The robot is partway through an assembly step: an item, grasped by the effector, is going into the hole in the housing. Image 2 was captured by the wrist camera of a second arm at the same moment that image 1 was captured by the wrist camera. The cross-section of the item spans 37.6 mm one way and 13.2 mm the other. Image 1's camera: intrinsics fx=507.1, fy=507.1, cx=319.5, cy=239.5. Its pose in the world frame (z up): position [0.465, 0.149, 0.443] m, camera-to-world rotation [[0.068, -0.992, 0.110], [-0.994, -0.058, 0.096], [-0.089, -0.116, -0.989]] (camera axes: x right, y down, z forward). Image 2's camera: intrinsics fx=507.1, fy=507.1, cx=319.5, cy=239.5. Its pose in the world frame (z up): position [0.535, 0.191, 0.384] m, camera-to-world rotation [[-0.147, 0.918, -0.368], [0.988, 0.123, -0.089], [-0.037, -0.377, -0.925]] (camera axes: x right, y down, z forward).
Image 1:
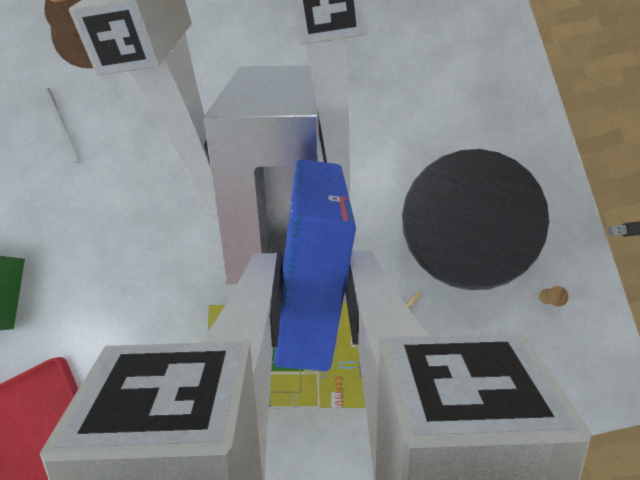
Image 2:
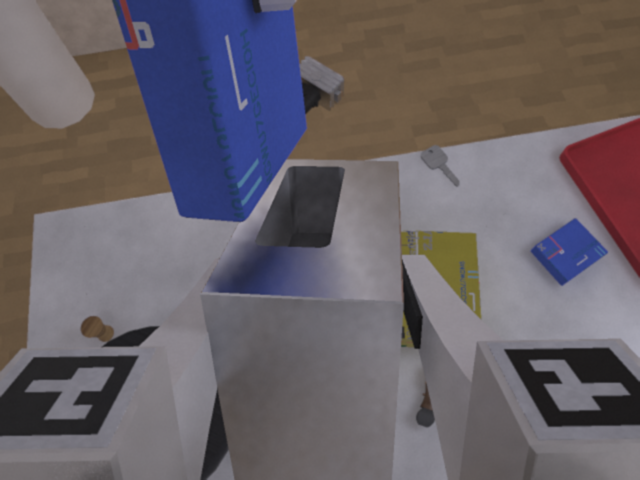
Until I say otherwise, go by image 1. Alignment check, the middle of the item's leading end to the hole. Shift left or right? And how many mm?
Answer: 9.0 mm left
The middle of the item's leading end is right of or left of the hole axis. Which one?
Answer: right
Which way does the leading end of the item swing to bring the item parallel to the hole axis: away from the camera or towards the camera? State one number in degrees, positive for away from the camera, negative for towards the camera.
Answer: -7
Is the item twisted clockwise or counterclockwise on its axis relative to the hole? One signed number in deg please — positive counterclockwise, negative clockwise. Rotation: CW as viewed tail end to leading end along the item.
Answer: -9
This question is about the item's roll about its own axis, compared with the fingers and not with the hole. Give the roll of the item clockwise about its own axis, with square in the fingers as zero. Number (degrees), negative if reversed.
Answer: +9
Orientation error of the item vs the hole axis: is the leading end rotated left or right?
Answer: left
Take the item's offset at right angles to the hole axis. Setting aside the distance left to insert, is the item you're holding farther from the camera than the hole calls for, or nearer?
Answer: Nearer
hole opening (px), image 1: [281, 223]
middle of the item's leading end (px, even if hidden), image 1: [310, 222]
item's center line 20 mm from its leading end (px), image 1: [311, 251]
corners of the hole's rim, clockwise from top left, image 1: [253, 166], [301, 165], [305, 273], [263, 273]
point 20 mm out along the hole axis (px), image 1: [274, 257]
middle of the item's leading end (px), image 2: [251, 168]
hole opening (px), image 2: [305, 200]
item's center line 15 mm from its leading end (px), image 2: [236, 96]
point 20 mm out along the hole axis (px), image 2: [301, 108]
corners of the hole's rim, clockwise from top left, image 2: [288, 165], [345, 166], [329, 248], [252, 245]
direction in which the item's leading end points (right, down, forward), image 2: [0.09, 0.80, 0.60]
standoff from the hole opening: 9.3 mm
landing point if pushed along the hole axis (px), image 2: [255, 210]
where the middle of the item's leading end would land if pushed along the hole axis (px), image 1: [312, 208]
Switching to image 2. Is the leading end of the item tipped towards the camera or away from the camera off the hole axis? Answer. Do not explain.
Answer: away
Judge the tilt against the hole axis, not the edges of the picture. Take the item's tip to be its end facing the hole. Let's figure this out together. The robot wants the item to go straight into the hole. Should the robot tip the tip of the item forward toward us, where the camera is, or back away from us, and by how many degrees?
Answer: Forward toward us, 6 degrees.
